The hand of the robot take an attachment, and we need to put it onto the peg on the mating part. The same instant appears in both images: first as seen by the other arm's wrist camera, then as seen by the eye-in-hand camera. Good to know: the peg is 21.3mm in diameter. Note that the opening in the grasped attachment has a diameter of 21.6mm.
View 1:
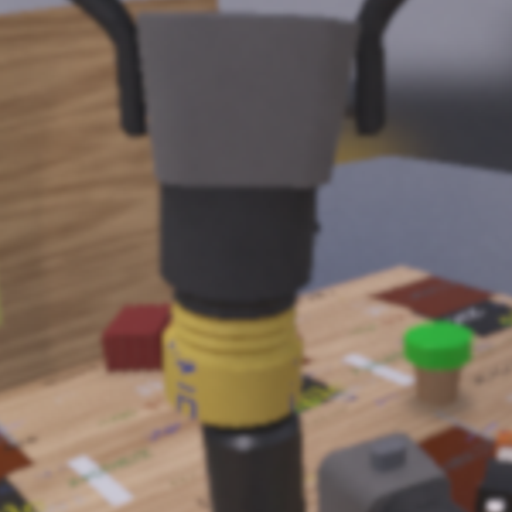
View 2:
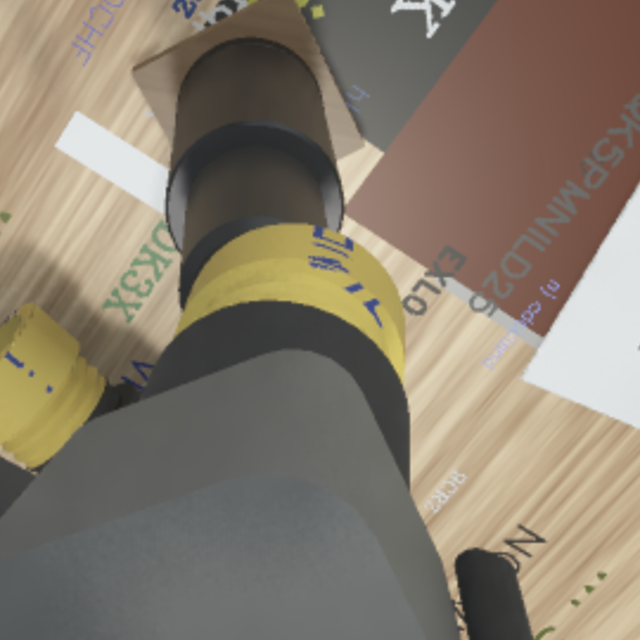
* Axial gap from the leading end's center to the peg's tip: 4 mm
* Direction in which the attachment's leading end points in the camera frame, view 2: [0.11, -0.46, 0.88]
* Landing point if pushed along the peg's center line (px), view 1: (234, 408)

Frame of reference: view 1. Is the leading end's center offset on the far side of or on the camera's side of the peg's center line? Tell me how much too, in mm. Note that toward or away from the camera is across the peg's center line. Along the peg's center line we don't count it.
Far side, 4 mm

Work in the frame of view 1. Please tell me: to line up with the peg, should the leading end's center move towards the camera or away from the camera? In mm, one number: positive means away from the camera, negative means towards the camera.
-4
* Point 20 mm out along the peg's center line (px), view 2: (262, 365)
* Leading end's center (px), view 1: (232, 392)
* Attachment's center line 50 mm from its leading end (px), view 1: (239, 154)
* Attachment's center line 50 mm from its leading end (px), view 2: (251, 540)
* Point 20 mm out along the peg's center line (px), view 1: (242, 325)
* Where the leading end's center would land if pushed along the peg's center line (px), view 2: (293, 315)

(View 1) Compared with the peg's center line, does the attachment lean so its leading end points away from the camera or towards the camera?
Away

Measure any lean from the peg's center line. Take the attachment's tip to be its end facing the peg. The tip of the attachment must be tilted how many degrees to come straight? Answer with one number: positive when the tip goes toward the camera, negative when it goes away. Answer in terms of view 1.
+3°

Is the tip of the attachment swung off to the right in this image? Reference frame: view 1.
No.

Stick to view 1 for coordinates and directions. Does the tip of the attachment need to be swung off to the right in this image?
Yes.
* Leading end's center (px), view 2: (295, 327)
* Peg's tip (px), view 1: (250, 416)
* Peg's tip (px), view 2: (259, 297)
